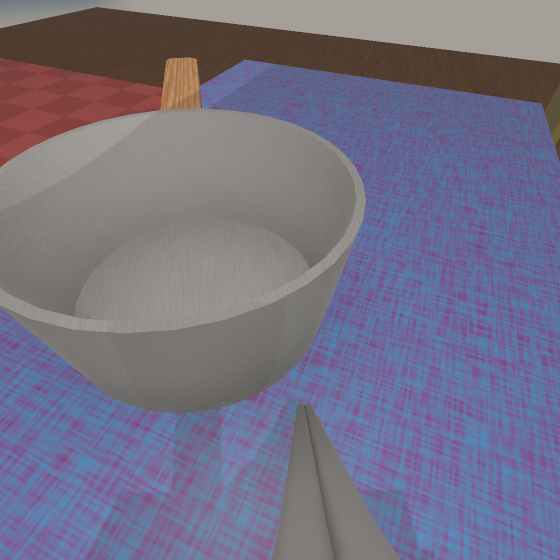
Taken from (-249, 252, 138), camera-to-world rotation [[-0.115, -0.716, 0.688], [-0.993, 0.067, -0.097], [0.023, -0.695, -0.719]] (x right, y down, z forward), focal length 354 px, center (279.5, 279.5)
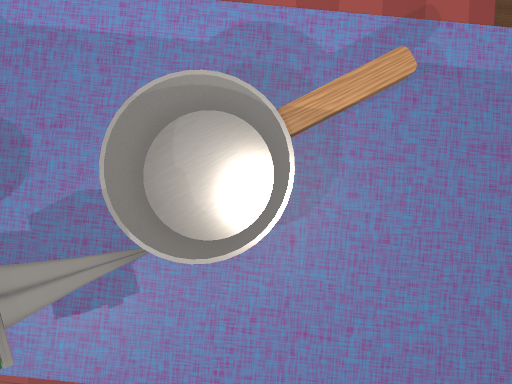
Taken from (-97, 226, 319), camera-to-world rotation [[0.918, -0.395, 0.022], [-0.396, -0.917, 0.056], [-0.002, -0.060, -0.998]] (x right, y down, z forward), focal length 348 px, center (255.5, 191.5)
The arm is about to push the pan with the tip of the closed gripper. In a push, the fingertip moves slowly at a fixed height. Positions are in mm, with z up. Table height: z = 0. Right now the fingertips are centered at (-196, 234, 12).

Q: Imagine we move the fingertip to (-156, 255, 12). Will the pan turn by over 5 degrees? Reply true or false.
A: false

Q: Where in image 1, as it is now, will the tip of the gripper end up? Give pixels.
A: (243, 327)

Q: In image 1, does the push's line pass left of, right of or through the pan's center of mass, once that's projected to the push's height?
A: Through it
